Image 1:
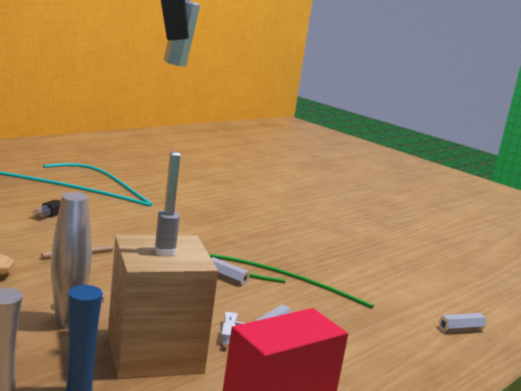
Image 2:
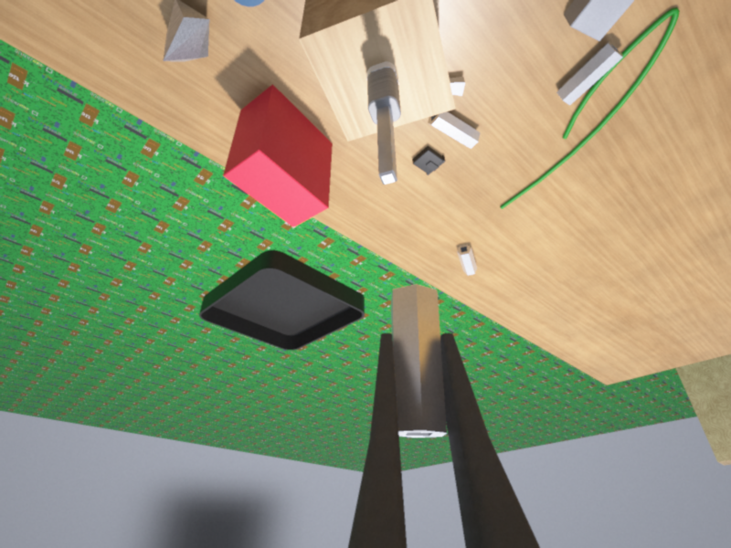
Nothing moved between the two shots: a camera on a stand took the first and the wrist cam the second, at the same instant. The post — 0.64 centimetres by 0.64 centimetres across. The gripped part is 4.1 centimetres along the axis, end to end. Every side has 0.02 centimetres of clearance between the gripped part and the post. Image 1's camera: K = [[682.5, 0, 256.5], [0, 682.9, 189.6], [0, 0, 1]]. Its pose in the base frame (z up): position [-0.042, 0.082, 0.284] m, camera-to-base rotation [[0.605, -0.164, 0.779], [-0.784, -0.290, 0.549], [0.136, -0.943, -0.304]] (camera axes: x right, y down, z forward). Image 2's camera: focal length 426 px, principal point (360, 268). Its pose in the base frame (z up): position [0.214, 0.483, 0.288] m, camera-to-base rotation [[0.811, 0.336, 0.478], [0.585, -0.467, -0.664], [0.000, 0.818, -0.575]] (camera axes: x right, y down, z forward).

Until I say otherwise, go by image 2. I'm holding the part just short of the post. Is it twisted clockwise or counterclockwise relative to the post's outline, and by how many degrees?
Clockwise, 20 degrees.
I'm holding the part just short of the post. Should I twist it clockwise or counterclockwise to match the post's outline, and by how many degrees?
Counterclockwise, 20 degrees.
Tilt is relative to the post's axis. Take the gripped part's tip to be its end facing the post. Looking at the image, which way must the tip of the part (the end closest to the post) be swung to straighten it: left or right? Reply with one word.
left
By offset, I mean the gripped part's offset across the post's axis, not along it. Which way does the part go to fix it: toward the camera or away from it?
Away from the camera, 6 mm.
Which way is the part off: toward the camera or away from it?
Toward the camera, 6 mm.
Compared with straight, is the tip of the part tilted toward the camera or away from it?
The tip is tilted 7° toward the camera.
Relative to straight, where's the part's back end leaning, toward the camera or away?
It's leaning away from the camera.
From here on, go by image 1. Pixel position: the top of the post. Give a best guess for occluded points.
(175, 152)
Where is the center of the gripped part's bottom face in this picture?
(174, 63)
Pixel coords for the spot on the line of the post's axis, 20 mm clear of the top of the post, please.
(178, 124)
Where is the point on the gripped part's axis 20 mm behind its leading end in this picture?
(181, 34)
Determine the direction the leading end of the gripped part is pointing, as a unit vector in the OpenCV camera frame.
[-0.26, 0.91, 0.32]
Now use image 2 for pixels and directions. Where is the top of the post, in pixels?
(388, 179)
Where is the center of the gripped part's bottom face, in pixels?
(413, 294)
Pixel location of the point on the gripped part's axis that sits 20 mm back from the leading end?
(415, 356)
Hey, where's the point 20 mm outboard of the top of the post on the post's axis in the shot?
(390, 215)
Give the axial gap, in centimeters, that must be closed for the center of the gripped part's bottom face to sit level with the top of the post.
5.9 cm
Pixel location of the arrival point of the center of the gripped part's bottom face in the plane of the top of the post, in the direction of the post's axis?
(402, 165)
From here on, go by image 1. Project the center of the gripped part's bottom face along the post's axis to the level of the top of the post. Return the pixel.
(166, 149)
